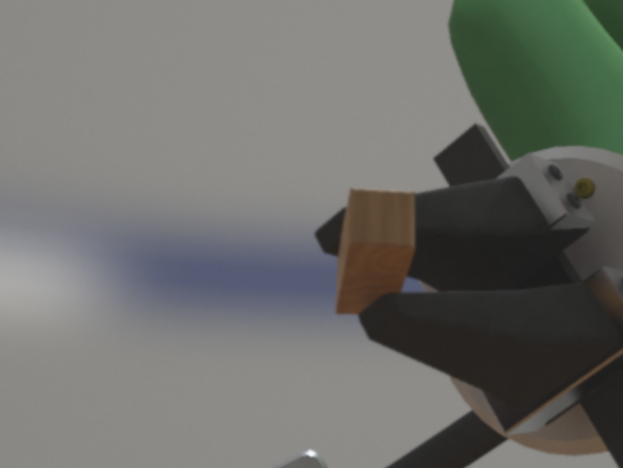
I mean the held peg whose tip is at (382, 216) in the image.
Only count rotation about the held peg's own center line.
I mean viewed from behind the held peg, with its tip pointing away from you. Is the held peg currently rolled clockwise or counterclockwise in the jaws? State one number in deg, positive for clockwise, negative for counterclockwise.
-27
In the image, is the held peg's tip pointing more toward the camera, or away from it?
Toward
